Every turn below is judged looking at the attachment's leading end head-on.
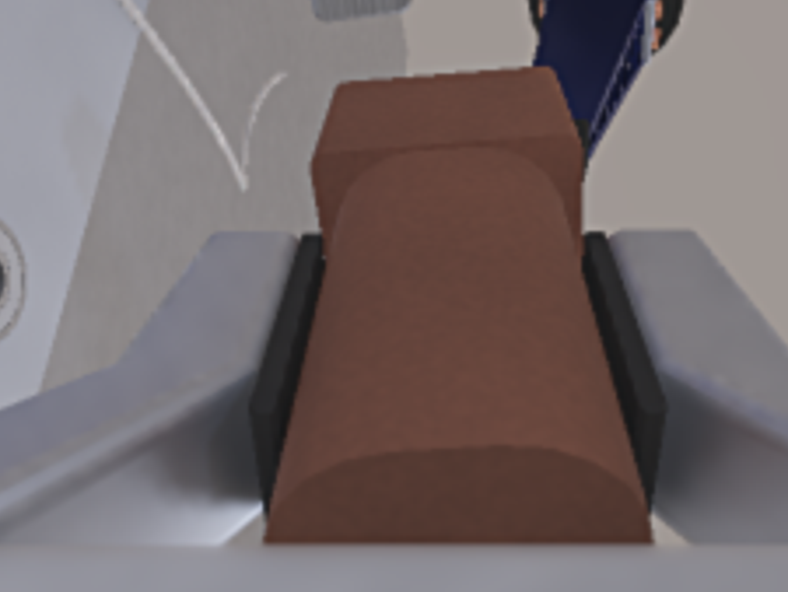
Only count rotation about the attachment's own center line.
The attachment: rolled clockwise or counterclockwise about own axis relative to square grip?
Clockwise

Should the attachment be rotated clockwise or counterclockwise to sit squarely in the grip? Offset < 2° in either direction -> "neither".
Counterclockwise
